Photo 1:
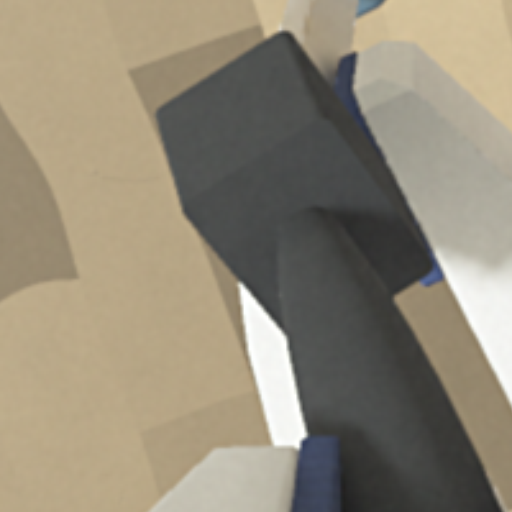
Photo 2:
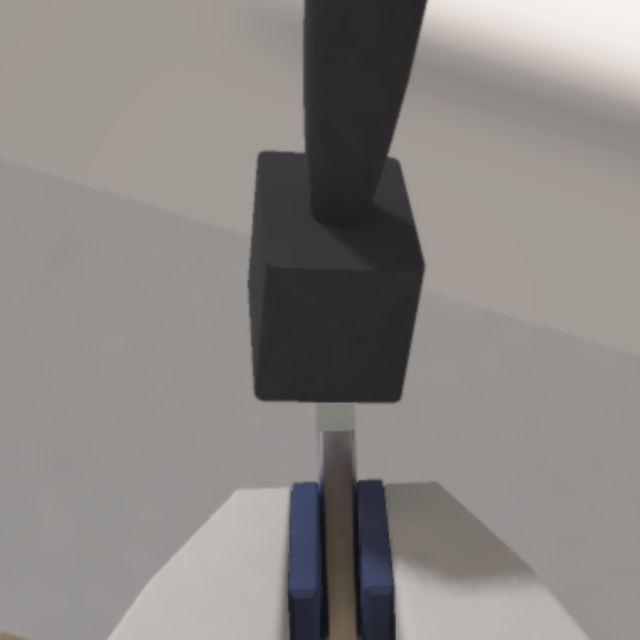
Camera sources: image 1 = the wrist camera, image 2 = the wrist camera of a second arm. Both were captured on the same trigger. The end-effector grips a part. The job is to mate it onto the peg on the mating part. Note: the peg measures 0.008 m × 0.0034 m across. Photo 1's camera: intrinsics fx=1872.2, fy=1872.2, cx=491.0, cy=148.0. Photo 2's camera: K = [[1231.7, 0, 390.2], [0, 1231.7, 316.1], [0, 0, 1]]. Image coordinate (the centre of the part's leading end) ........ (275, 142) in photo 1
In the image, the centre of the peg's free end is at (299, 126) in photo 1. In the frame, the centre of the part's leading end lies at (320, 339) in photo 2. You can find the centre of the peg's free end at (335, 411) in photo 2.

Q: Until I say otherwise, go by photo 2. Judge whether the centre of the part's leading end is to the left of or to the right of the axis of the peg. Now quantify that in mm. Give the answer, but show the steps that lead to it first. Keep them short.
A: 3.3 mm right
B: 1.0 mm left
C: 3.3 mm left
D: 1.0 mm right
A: Leading end at (320, 339), peg at (335, 411)
Gap along the axis ≈ 6.4 mm
Pushed straight on, it lands at (323, 406)
Its miss has a component of 11.8 px left
Scale that way ≈ 11.28 px/mm
Offset = 11.8 / 11.28 = 1.0 mm
Final answer: B
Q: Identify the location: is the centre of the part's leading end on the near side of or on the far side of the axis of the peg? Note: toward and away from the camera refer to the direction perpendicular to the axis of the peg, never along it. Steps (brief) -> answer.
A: Photo 2: leading end at (320, 339), peg at (335, 411)
Photo 1: leading end at (275, 142), peg at (299, 126)
Let g be the gap along the axis, d the offset away from photo 2's camera, and s the offset to the right in photo 2
s ≈ -1.0 mm
In photo 2 it looks 6.3 mm out along the axis: 0.91 g + 0.4 d = 6.3
In photo 1 it looks 1.7 mm out along the axis: 0.3 g - 0.75 d - 0.59 s = 1.7
Solving: g = 6.4 mm, d = 1.1 mm
Final answer: far side
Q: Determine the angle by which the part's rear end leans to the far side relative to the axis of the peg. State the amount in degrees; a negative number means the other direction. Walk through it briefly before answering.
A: If it were straight, the part would be seen about 70° from end-on
It's seen about 51° from end-on
Its rear end leans 70 - 51 = 19° to the near side, so its leading end points to the far side
Final answer: -19
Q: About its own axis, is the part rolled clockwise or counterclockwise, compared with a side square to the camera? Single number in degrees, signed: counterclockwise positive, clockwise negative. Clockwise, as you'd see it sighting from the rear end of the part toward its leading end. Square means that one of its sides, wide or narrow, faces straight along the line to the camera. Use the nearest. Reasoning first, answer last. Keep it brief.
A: Across its leading end, its midline runs from (250, 338) to (389, 341)
Square to the camera, that would run from (250, 331) to (390, 348)
So it's rolled about 9° counterclockwise
Final answer: 9
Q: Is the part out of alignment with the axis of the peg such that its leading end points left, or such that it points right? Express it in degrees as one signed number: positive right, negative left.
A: -7
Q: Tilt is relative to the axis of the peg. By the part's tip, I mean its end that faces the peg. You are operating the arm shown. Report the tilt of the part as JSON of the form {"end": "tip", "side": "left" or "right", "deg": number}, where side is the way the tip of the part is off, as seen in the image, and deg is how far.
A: {"end": "tip", "side": "left", "deg": 7}
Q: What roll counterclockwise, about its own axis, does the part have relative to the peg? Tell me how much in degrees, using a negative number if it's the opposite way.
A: 5
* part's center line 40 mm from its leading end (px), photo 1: (402, 475)
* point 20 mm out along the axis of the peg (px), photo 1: (282, 209)
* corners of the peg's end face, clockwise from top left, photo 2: (316, 394), (353, 393), (356, 430), (315, 431)
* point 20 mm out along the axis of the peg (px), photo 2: (327, 190)
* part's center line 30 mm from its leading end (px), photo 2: (361, 20)
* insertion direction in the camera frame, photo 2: [0.02, 0.94, 0.33]
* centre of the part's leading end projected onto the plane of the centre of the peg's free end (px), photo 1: (281, 118)
